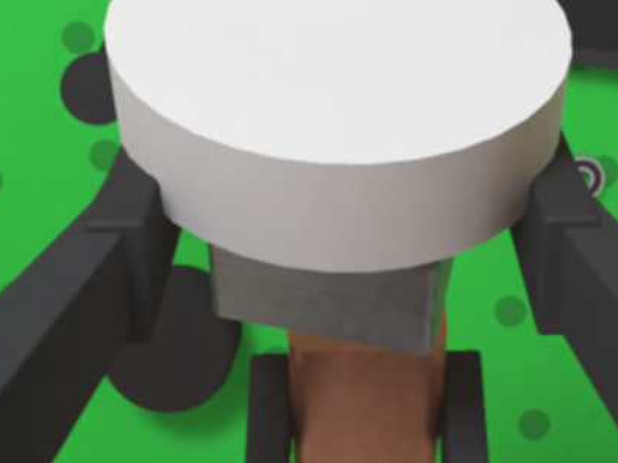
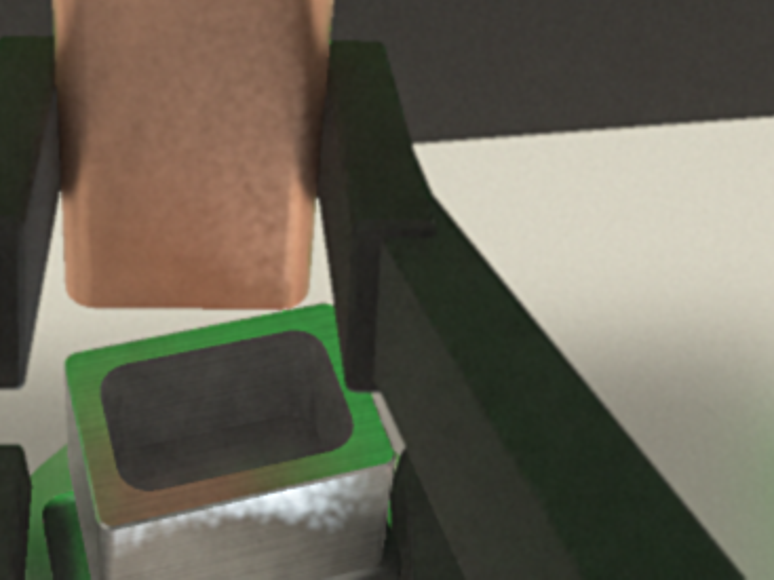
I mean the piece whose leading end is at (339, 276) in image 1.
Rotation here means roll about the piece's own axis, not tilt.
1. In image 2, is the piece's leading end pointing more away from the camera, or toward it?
toward

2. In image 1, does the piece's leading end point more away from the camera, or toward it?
away

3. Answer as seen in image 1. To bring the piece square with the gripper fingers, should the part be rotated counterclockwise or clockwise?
counterclockwise
